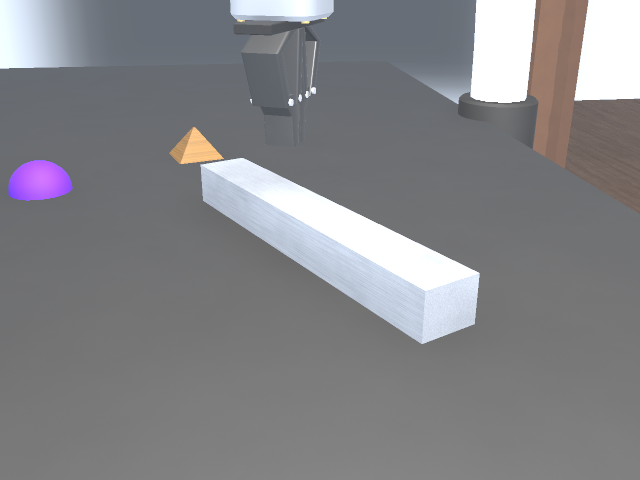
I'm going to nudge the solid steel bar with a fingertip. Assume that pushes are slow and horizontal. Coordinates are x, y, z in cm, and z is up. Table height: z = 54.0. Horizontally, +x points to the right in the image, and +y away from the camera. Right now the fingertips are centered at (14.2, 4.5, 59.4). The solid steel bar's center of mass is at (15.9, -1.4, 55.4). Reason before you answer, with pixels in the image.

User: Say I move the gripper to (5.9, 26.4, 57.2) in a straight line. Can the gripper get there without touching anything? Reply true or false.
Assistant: Path of the gripper's tip: (285, 142) to (212, 108)
Height above the table: 5.4 cm to 3.2 cm
Nothing is in the way.
Answer: true
